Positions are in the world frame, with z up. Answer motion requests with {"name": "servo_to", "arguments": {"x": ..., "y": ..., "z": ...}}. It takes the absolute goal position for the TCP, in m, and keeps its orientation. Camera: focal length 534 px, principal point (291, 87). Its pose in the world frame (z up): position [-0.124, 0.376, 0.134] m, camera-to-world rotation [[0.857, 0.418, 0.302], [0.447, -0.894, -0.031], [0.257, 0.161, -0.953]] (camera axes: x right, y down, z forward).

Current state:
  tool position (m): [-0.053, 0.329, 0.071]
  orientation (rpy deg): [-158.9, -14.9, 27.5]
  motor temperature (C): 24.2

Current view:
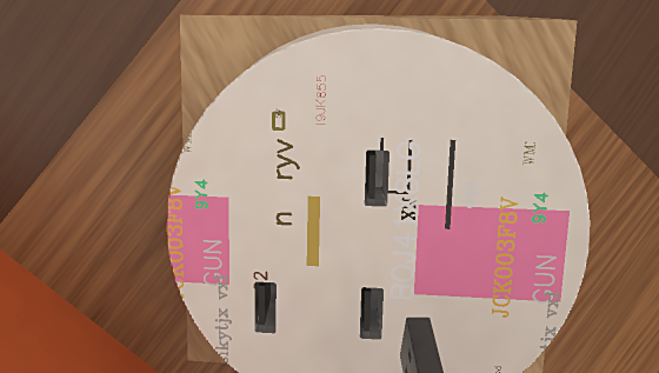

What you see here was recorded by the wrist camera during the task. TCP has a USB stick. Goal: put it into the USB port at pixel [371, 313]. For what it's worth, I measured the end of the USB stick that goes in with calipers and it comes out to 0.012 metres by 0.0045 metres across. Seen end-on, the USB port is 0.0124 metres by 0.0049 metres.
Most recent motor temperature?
24.2 C
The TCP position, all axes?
[-0.053, 0.329, 0.071]
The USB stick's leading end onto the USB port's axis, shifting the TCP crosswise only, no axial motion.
{"name": "servo_to", "arguments": {"x": -0.057, "y": 0.322, "z": 0.069}}
